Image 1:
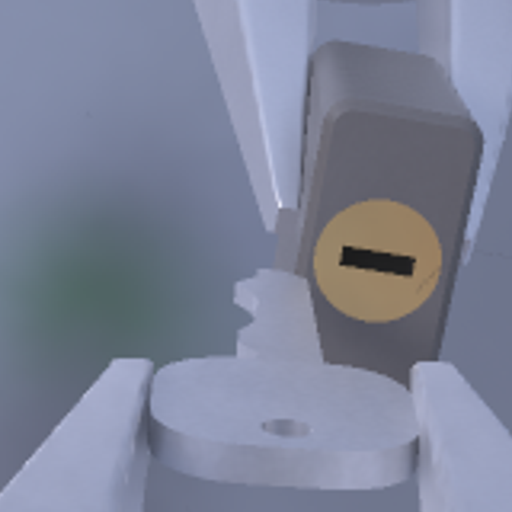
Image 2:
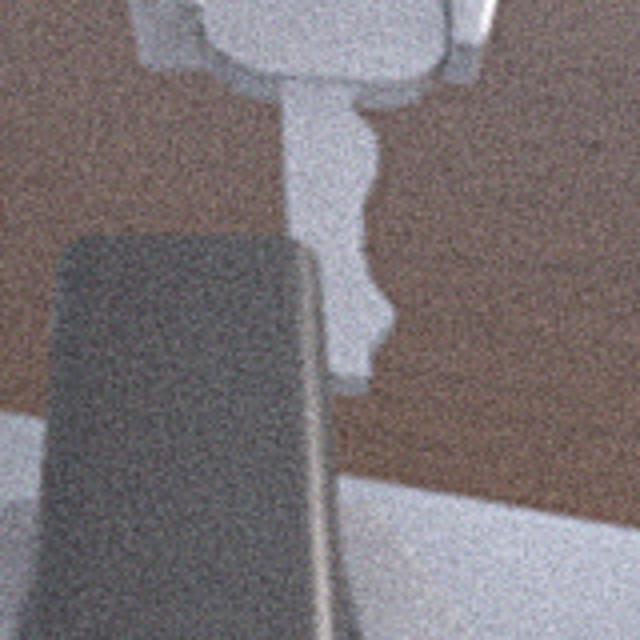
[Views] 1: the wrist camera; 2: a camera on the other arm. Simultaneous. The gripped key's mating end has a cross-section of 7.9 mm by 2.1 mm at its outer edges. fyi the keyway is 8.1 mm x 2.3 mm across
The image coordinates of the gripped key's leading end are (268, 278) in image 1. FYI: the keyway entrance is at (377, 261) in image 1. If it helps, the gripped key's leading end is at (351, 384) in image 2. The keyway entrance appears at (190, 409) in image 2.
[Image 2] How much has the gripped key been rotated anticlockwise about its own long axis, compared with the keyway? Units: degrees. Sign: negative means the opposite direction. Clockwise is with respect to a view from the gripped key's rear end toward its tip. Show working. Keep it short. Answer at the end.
Across its tip, its midline runs from (335, 383) to (367, 385)
Matched to the keyway, that would run from (335, 384) to (367, 383)
So it's rolled about 6° anticlockwise
So: 6

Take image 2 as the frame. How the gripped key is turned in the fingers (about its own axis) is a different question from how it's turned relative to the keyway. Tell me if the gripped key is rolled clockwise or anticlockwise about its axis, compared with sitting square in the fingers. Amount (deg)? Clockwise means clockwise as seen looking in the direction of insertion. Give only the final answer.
clockwise, 4 degrees

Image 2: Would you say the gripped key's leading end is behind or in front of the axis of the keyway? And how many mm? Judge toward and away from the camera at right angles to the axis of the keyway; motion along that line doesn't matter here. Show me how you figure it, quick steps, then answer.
Image 2: tip at (351, 384), keyway at (190, 409)
Image 1: tip at (268, 278), keyway at (377, 261)
Let g be the gap along the axis, d the offset away from image 2's camera, and s the offset to the right in image 2
s ≈ 11.6 mm
In image 2 it looks 1.8 mm out along the axis: 0.71 g - 0.7 d + 0.04 s = 1.8
In image 1 it looks -0.9 mm out along the axis: 0.3 g + 0.85 d - 0.44 s = -0.9
Solving: g = 5.0 mm, d = 3.2 mm
So: behind, 3.2 mm

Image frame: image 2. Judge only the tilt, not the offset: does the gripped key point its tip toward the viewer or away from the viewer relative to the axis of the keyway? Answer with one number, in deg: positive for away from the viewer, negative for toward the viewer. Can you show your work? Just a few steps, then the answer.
Tip at (351, 384)
30 mm back along its center line: (328, 116)
If it were straight, that would be at (330, 132)
The difference has a component of 15.7 px toward the viewer
At about 9.55 px/mm, that's 15.7 / 9.55 = 1.6 mm
Its rear end leans asin(1.6 / 30) = 3° that way, so its tip points away from the viewer
So: 3

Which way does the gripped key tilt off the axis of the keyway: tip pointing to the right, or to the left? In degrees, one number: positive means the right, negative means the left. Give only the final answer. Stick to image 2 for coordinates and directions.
0
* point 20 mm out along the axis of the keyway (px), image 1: (392, 322)
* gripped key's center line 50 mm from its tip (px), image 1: (285, 445)
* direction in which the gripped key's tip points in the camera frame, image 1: [-0.01, -0.21, 0.98]
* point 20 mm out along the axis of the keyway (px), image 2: (190, 226)
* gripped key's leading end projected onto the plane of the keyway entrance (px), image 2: (355, 433)
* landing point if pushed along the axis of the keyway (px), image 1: (267, 264)

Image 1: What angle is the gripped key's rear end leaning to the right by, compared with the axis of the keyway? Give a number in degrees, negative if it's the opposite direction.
1

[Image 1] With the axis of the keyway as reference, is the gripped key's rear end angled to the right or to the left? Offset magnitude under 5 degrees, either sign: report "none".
none
